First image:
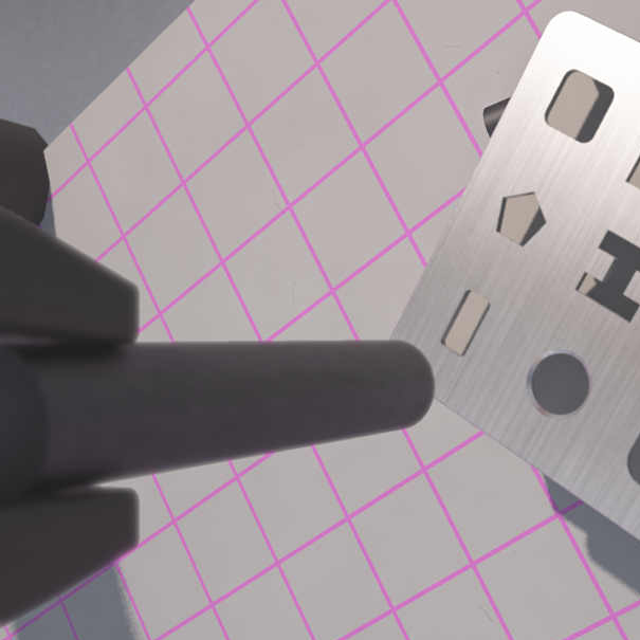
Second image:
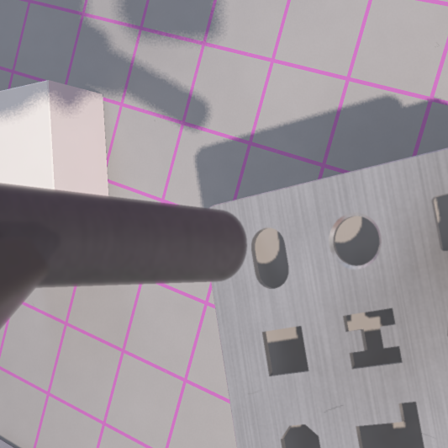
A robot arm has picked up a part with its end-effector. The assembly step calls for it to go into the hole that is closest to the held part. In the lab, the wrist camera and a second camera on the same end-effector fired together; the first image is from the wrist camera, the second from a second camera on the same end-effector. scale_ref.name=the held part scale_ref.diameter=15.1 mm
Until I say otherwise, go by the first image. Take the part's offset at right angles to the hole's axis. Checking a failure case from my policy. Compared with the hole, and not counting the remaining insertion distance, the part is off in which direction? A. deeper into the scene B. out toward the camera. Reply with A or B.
B
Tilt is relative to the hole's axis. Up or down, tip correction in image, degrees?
Down 3°
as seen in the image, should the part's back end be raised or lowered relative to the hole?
it should be raised.
